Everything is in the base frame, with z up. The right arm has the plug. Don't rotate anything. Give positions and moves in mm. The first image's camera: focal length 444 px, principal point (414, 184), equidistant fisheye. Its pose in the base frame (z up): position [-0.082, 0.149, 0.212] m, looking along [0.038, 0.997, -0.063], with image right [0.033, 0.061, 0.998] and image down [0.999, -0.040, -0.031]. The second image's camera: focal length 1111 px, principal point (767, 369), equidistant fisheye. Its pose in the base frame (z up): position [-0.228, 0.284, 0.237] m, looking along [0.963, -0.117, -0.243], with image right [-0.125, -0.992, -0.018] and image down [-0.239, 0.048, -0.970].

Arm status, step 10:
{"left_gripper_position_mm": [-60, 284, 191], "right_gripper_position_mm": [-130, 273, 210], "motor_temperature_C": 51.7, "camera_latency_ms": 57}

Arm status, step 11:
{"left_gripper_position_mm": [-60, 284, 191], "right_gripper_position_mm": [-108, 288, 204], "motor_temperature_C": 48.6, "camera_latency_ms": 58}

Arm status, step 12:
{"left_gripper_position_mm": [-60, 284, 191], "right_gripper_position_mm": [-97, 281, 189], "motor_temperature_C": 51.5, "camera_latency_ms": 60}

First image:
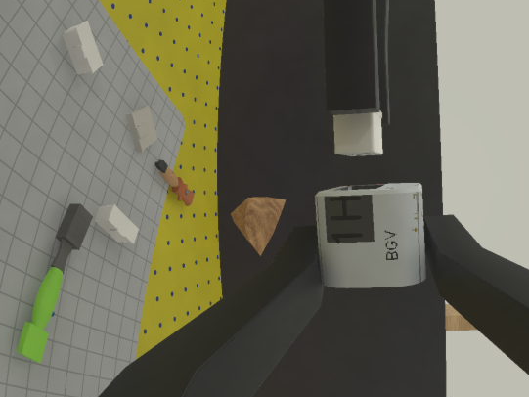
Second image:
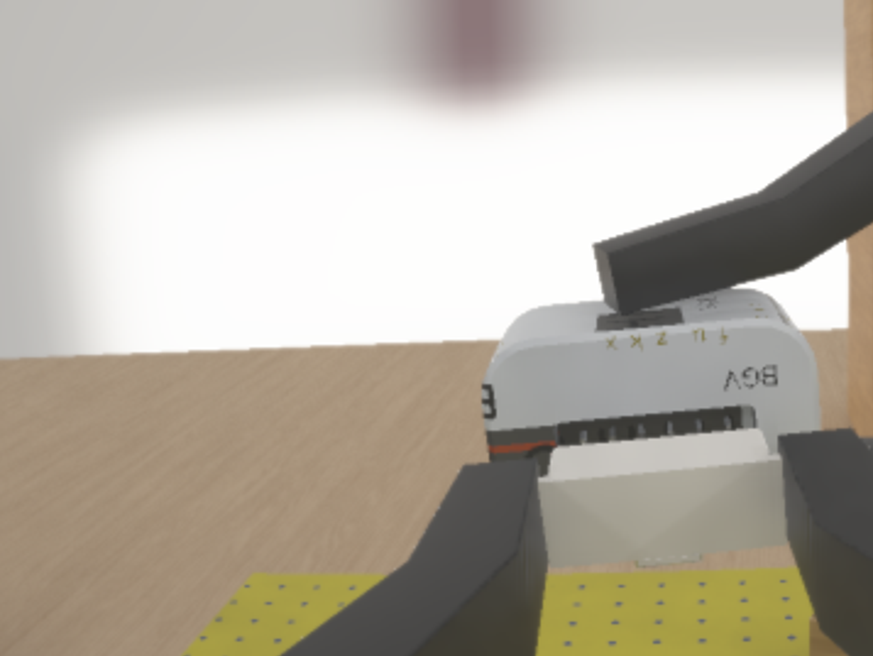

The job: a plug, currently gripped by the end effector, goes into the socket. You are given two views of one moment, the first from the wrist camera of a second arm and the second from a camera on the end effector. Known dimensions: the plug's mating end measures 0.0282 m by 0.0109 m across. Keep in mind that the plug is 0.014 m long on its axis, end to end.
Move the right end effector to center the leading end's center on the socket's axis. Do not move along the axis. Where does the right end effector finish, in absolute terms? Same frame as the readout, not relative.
[-97, 281, 189]
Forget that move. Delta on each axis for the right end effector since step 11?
[11, -7, -15]
